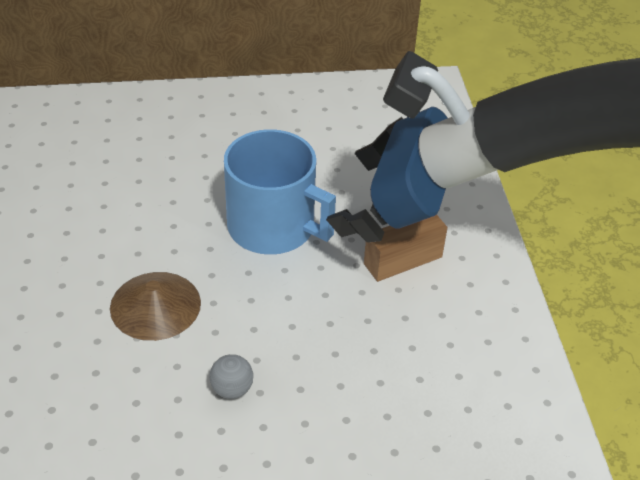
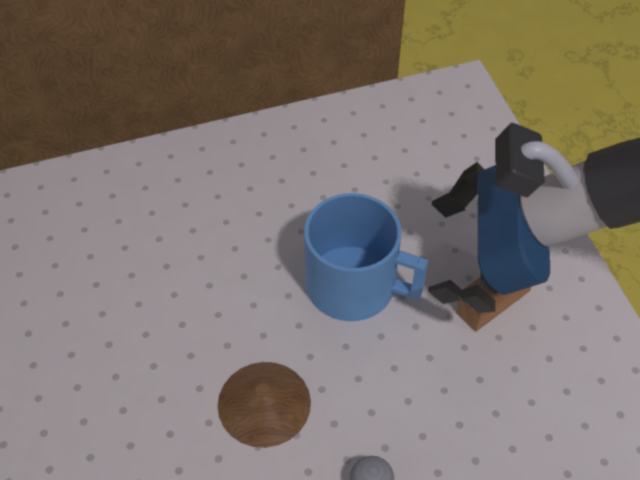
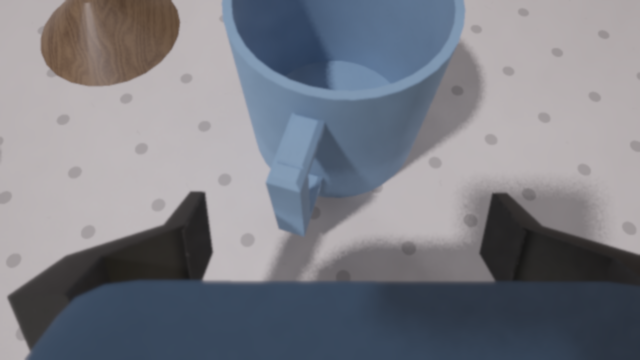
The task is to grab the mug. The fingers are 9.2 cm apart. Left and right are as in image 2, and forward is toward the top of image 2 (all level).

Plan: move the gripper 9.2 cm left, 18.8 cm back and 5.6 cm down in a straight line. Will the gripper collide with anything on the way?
Yes
